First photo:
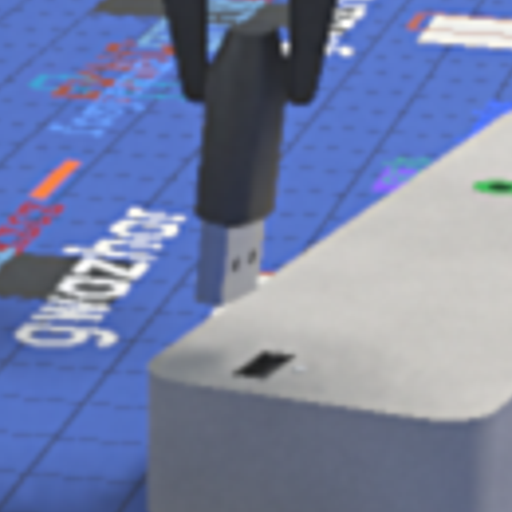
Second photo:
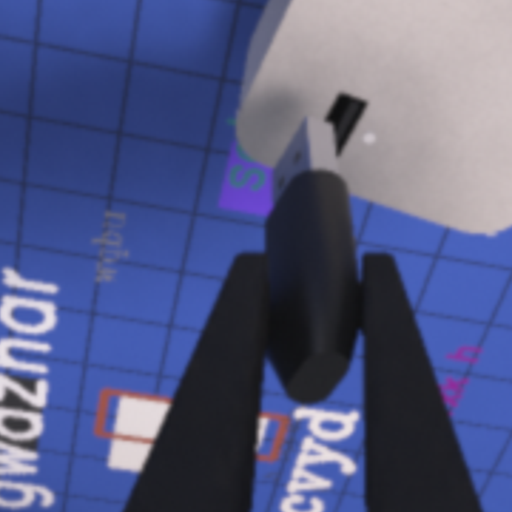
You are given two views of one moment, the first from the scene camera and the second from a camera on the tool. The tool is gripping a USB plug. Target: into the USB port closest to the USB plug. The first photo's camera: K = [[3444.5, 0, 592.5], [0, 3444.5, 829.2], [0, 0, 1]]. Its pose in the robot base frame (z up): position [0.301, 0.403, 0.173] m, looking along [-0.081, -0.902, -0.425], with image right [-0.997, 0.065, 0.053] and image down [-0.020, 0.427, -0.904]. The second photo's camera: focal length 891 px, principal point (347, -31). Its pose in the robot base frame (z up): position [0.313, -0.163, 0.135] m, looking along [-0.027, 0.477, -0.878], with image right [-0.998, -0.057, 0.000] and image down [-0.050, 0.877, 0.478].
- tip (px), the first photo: (225, 296)
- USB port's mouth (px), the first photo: (263, 365)
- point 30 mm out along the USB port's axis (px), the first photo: (266, 158)
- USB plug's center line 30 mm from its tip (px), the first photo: (247, 89)
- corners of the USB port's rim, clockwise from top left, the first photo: (229, 375), (263, 350), (296, 355), (264, 380)
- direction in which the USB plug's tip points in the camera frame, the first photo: [-0.14, 0.89, 0.43]
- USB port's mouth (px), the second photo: (338, 126)
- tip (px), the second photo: (301, 148)
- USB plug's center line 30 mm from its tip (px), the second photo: (313, 314)
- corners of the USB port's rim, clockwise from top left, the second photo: (339, 91), (369, 101), (337, 159), (308, 149)
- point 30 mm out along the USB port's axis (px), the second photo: (336, 271)
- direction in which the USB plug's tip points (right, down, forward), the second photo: [-0.09, -0.49, 0.87]
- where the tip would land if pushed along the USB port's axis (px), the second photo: (304, 110)
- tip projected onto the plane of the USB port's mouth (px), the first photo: (225, 357)
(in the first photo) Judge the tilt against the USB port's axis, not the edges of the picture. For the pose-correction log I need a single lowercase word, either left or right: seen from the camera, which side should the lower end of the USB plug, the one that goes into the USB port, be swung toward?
right
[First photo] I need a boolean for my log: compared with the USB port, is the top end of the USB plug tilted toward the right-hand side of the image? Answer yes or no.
yes
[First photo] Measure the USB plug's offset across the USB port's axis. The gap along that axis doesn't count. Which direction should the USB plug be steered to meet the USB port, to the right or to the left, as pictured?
It should be steered to the right.
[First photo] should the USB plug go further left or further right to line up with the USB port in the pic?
further right
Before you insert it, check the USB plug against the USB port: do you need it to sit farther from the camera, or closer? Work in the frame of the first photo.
Closer
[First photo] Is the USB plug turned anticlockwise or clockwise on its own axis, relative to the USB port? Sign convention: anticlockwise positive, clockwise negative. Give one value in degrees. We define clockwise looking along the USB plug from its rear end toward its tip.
-4
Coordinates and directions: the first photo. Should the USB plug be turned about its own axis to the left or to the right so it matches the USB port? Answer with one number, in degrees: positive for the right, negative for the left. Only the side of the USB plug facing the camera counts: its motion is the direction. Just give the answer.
4
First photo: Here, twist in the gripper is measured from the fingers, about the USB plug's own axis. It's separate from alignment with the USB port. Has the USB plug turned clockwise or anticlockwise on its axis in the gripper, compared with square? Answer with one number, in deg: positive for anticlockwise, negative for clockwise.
-28
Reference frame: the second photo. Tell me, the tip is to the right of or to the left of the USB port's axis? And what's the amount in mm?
left, 5.5 mm
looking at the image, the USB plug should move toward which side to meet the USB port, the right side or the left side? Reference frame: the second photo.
the right side
